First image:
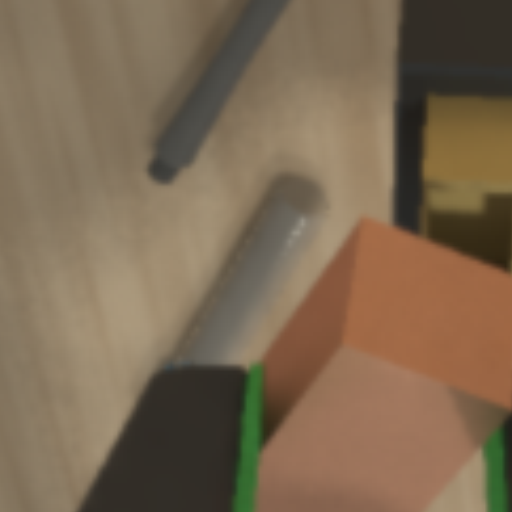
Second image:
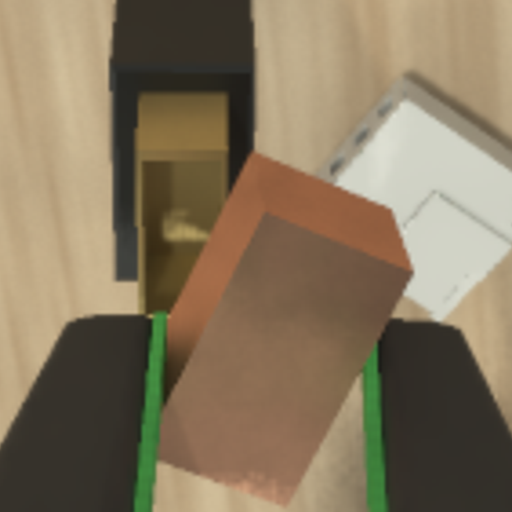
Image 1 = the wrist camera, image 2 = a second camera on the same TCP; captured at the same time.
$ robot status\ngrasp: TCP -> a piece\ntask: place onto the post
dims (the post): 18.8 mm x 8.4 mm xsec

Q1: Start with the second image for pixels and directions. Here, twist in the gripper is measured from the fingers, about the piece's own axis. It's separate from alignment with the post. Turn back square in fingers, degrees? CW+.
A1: -25°
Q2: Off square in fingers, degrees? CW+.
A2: +25°
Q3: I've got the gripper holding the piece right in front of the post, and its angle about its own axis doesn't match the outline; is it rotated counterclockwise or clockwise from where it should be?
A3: It's rotated 25° clockwise from where it should be.
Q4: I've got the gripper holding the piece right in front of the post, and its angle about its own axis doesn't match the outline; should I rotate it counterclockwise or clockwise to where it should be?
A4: Rotate it 25° counterclockwise.
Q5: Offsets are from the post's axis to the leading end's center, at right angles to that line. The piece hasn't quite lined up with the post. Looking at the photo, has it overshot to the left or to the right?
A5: It has overshot to the right.
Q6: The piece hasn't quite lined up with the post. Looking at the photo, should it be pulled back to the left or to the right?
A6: It should be pulled back to the left.
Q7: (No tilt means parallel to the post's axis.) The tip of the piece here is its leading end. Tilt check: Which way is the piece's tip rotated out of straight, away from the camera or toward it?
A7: The tip is rotated 6° away from the camera.
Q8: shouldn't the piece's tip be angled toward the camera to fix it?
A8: yes
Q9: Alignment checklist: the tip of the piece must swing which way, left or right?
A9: right
